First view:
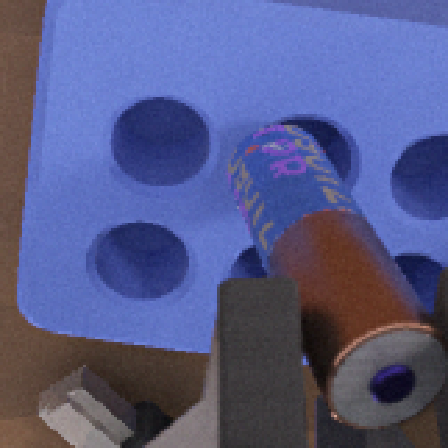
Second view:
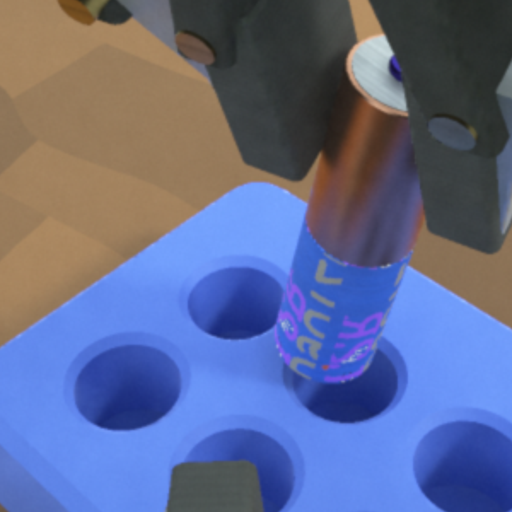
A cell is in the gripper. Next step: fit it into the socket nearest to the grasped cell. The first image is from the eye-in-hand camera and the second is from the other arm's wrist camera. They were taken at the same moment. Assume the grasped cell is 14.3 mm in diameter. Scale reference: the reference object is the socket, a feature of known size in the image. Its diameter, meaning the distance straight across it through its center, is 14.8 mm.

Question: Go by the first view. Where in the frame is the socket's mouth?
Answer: [302, 166]
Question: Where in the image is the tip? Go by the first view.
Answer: [274, 168]
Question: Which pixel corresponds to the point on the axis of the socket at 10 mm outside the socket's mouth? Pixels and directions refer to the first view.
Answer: [308, 200]
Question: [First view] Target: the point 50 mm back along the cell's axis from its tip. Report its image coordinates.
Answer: [390, 380]
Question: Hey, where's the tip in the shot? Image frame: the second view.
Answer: [324, 340]
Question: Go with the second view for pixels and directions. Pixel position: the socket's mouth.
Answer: [345, 373]
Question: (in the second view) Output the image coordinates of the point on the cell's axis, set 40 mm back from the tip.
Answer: [388, 137]
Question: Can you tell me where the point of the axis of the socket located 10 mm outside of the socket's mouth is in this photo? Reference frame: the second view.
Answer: [347, 323]
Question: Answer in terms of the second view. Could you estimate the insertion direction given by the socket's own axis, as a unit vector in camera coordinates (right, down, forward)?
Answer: [-0.02, 0.80, 0.60]
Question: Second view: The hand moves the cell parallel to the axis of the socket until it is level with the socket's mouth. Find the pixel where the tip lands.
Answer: [323, 353]
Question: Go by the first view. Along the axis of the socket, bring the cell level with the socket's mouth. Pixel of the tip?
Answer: [273, 159]
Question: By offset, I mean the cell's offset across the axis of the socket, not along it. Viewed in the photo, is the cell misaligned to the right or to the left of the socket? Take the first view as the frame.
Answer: Left
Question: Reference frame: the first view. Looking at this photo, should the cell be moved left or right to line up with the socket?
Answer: It should be moved right.
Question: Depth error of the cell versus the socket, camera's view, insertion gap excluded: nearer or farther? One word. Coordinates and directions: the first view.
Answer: nearer
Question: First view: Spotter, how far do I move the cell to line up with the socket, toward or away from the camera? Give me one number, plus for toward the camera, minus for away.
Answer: -2 mm
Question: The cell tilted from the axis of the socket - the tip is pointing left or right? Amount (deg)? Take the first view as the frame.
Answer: Left, 11 degrees
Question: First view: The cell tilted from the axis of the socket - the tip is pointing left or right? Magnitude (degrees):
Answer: Left, 11 degrees
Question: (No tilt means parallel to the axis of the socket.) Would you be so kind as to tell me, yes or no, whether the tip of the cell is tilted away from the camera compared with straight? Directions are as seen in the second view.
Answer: Yes
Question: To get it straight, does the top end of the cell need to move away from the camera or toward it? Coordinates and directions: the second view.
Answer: Away
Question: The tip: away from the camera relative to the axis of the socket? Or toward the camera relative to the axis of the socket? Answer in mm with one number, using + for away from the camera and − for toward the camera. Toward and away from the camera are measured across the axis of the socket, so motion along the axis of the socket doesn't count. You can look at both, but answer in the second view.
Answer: 3
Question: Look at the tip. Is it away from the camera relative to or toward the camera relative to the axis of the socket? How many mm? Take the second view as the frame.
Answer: Away, 3 mm
